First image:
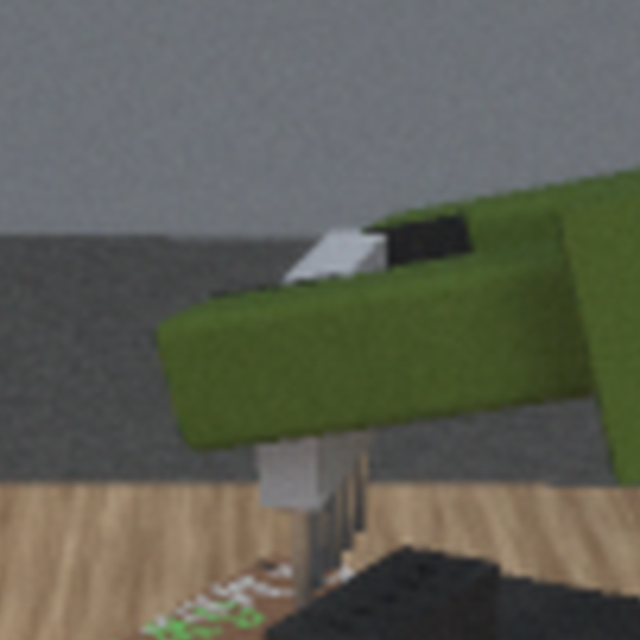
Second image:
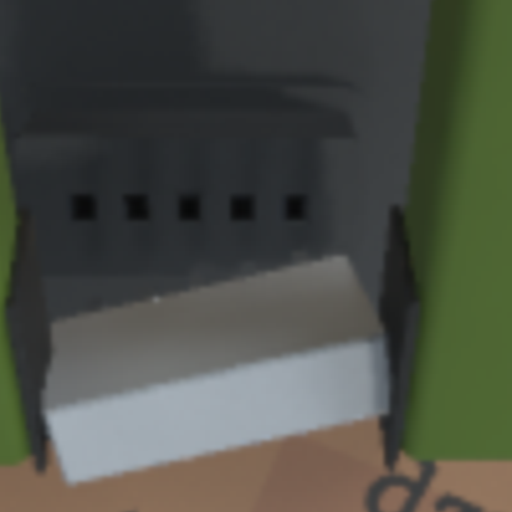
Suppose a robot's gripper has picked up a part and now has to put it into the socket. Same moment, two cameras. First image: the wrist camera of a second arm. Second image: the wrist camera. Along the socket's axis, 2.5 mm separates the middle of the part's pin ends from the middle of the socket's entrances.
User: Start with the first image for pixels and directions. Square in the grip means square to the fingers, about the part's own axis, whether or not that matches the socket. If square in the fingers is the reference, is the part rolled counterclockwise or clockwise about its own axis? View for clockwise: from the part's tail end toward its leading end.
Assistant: Counterclockwise
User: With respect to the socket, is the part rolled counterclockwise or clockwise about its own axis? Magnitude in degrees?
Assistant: Counterclockwise, 11 degrees
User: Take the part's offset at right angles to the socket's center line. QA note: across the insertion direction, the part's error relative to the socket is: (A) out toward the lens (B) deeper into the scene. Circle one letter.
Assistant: B
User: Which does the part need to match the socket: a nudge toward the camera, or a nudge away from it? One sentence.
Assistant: It needs a nudge toward the camera.
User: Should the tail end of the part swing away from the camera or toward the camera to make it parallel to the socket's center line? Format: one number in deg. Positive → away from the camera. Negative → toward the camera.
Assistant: 5
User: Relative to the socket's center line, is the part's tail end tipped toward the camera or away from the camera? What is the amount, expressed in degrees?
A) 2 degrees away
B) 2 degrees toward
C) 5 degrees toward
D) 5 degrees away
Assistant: C
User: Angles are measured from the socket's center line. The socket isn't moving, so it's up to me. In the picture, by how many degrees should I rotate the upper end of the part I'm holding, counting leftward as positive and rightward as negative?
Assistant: -3°
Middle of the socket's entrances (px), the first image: [385, 596]
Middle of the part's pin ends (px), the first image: [332, 566]
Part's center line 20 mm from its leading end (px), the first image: [325, 385]
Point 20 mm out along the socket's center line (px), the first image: [389, 410]
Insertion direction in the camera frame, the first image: [-0.04, 0.93, 0.36]
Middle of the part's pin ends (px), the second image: [196, 282]
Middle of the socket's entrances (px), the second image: [188, 209]
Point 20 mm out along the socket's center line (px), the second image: [177, 272]
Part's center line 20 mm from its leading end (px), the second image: [210, 356]
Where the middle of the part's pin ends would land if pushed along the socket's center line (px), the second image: [197, 274]
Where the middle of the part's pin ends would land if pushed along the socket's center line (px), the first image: [332, 588]
